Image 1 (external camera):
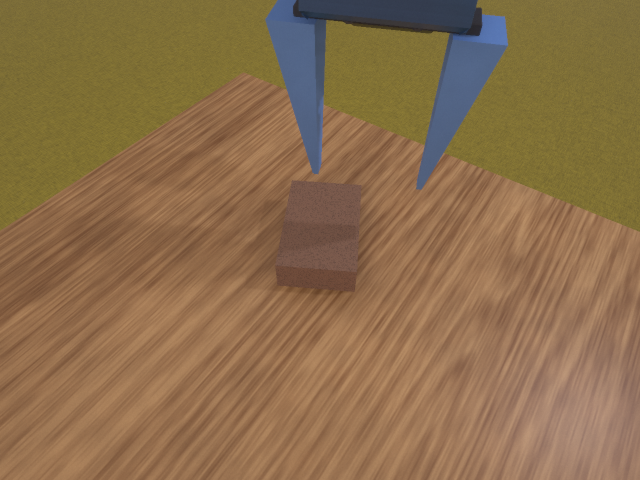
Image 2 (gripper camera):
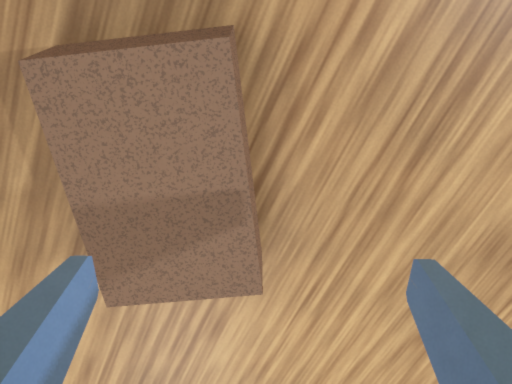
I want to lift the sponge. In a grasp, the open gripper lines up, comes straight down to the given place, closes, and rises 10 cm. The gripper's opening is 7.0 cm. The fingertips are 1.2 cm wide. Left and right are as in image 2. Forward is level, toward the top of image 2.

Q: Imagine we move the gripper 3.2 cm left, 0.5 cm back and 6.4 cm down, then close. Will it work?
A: Yes.
